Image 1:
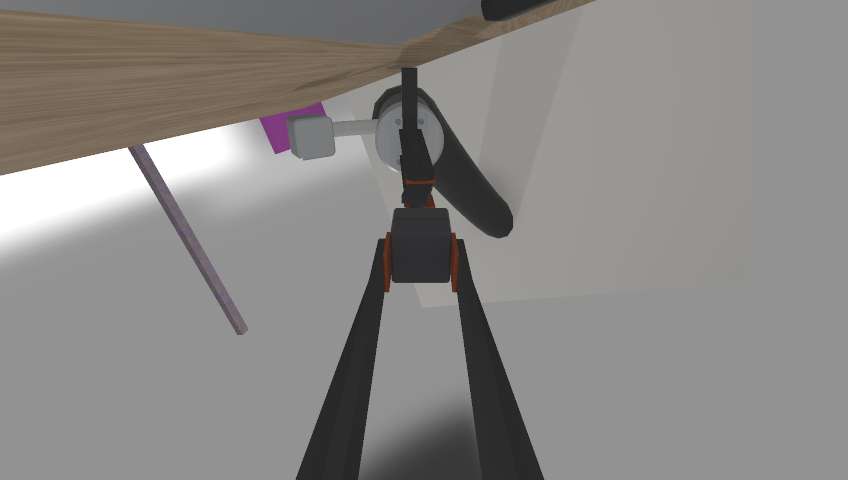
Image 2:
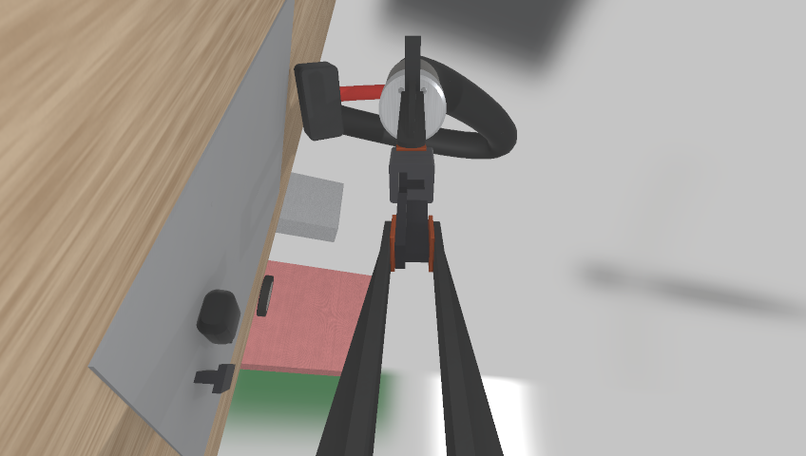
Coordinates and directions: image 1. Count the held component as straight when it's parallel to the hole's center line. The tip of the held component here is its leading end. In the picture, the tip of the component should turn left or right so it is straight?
right

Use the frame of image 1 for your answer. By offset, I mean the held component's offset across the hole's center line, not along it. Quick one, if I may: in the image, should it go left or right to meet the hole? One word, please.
right
